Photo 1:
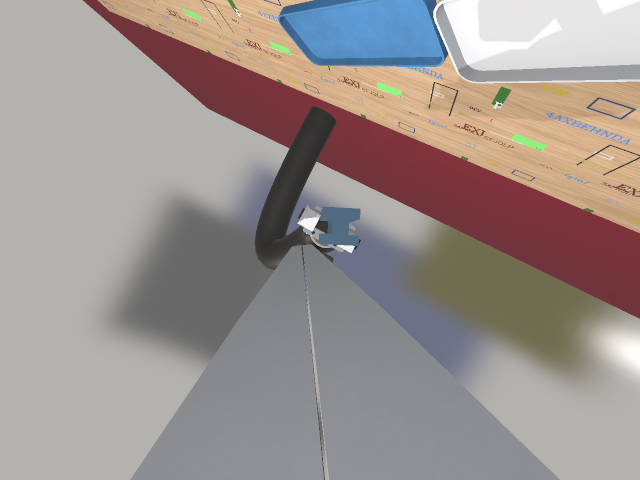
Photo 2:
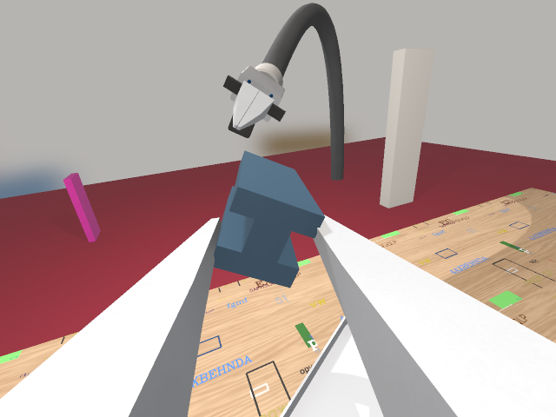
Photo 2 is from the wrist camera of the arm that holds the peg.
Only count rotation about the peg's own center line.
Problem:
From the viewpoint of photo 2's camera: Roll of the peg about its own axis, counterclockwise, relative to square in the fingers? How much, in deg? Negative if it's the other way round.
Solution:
-26.0
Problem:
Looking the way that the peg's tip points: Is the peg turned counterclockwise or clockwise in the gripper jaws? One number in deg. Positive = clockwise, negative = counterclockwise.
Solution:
26.0
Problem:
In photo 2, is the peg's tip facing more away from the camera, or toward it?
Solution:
away
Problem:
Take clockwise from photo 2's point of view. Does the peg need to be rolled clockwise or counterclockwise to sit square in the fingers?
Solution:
counterclockwise
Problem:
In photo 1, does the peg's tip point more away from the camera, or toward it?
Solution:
toward
